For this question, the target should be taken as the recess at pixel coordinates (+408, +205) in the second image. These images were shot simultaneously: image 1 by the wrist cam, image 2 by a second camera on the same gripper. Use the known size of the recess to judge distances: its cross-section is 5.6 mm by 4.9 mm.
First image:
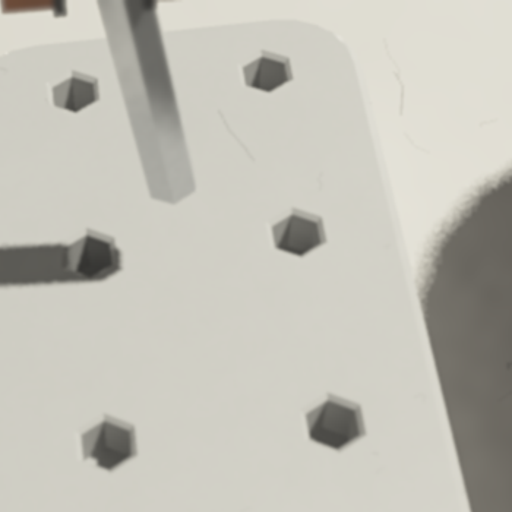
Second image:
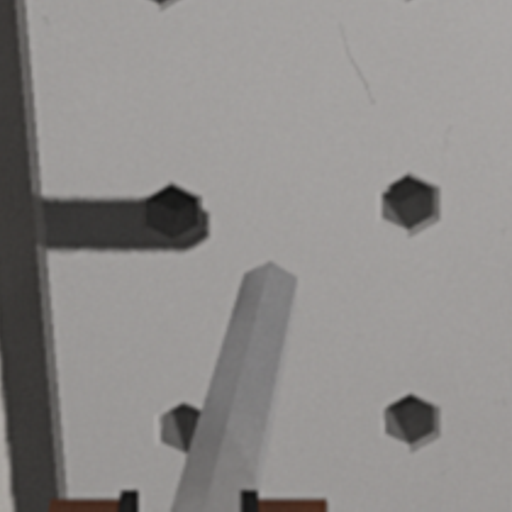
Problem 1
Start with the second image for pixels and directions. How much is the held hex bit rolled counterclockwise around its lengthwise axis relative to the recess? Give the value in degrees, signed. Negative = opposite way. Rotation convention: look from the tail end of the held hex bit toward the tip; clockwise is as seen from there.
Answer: -2
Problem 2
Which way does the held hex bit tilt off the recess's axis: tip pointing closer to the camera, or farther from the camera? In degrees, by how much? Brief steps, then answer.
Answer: Tip at [271, 288]
20 mm back along its center line: [232, 437]
If it were straight, that would be at [281, 446]
The difference has a component of 15.1 px closer to the camera
At about 13.41 px/mm, that's 15.1 / 13.41 = 1.1 mm
Its tail end leans asin(1.1 / 20) = 3° that way, so its tip points farther from the camera
So: Farther, 3°
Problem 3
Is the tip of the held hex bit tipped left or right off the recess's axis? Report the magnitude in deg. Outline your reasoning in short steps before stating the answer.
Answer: Tip at [271, 288]
20 mm back along its center line: [232, 437]
If it were straight, that would be at [281, 446]
The difference has a component of 46.2 px left
At about 15.11 px/mm, that's 46.2 / 15.11 = 3.1 mm
Its tail end leans asin(3.1 / 20) = 9° that way, so its tip points right
So: Right, 9°
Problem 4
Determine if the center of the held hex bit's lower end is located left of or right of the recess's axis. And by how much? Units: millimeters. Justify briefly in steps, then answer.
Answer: Tip at [271, 288], recess at [408, 205]
Gap along the axis ≈ 11.4 mm
Pushed straight in, it lands at [266, 224]
Its miss has a component of 142.4 px left
Scale that way ≈ 10.76 px/mm
Offset = 142.4 / 10.76 = 13.2 mm
So: Left, 13.2 mm
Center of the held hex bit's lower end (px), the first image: [173, 186]
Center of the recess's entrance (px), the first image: [296, 232]
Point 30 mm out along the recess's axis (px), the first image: [327, 18]
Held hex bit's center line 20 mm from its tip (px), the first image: [135, 35]
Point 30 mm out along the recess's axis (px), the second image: [477, 406]
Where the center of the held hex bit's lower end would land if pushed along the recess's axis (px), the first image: [172, 255]
